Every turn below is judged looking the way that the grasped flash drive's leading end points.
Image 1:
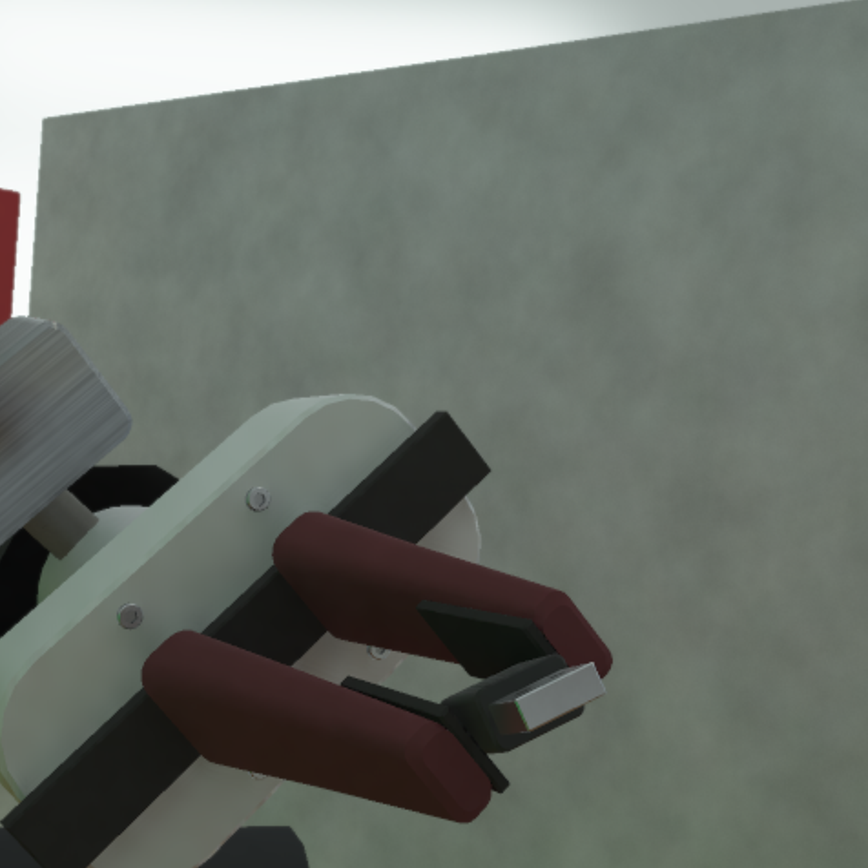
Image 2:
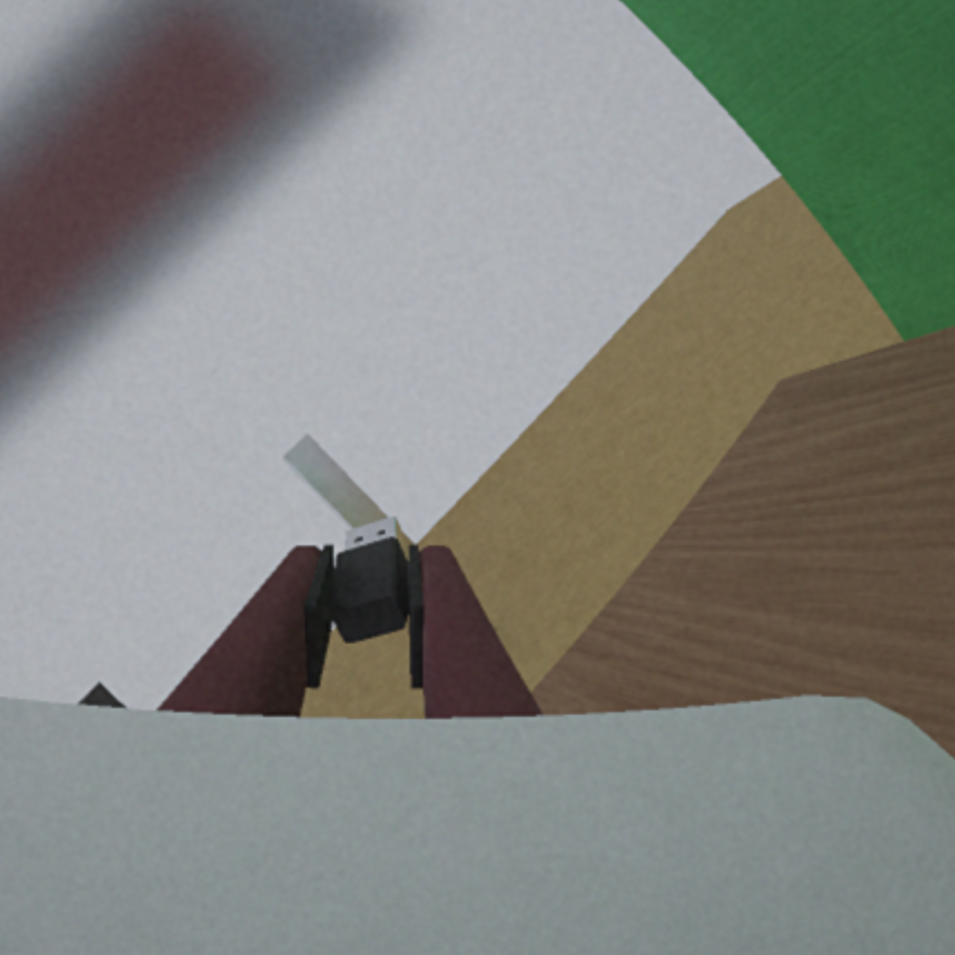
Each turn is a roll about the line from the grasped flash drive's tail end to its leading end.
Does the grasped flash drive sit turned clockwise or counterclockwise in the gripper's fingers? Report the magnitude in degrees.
counterclockwise, 20°

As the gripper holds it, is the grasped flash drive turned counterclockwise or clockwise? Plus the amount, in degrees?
counterclockwise, 20°
